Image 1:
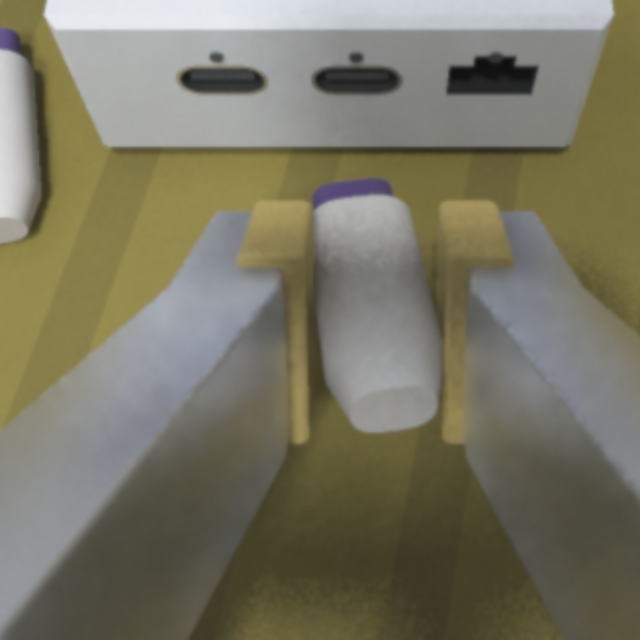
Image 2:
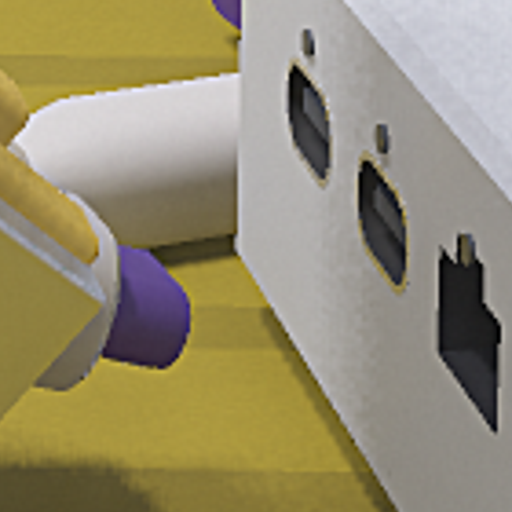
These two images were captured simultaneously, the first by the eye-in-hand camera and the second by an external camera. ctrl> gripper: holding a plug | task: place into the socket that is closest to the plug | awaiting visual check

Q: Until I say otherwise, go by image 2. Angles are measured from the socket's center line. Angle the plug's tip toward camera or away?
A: toward
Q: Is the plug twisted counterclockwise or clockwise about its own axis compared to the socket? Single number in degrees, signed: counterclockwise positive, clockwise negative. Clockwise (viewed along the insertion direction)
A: 0
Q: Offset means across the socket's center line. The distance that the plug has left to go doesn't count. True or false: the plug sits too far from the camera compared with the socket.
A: True
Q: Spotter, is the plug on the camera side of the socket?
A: No
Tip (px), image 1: (351, 194)
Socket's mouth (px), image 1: (356, 80)
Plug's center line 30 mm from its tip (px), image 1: (385, 367)
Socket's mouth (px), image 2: (382, 221)
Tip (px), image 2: (156, 309)
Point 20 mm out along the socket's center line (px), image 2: (88, 242)
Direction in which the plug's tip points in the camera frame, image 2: [0.90, 0.23, 0.37]
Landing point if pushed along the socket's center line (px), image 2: (377, 293)
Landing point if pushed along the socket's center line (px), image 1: (353, 101)
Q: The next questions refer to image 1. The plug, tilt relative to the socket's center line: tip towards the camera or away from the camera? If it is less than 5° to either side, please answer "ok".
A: Away
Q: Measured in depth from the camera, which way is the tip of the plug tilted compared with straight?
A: Away from the camera
